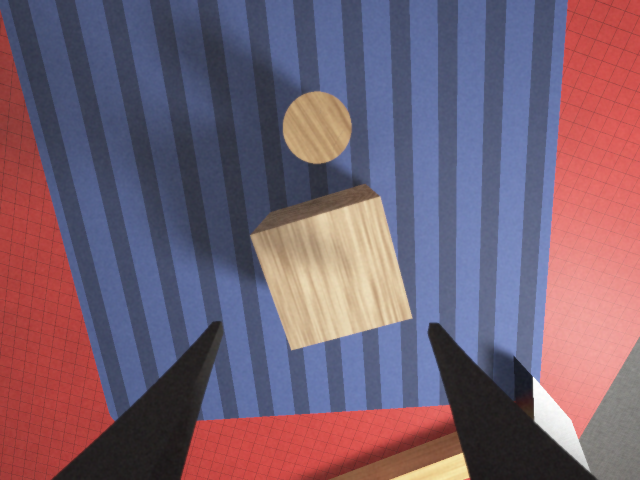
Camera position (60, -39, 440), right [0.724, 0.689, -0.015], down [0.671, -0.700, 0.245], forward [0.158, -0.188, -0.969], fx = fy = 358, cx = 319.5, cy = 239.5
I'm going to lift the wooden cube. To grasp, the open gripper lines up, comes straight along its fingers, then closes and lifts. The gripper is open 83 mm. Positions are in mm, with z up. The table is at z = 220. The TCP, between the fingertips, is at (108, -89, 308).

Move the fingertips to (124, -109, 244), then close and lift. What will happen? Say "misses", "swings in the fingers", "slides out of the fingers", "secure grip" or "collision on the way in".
slides out of the fingers

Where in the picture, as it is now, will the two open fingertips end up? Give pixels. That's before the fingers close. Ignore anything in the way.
(251, 314) and (390, 315)

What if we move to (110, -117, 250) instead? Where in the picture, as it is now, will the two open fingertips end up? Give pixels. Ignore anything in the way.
(221, 312) and (365, 313)

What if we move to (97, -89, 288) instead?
(215, 288) and (397, 288)
